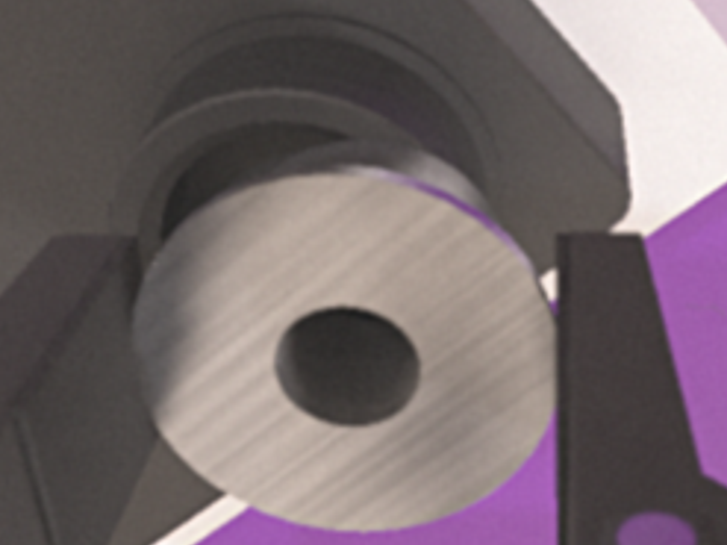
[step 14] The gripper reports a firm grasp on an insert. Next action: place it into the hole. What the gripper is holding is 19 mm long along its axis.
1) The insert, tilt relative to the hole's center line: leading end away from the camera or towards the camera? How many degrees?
Away, 3°

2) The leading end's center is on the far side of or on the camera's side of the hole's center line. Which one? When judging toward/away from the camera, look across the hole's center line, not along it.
Camera's side
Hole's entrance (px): (295, 262)
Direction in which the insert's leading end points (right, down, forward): [-0.01, -0.50, 0.87]

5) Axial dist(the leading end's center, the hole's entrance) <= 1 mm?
Yes
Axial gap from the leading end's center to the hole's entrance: 1 mm
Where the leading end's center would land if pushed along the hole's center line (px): (372, 261)
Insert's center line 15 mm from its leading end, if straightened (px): (352, 349)
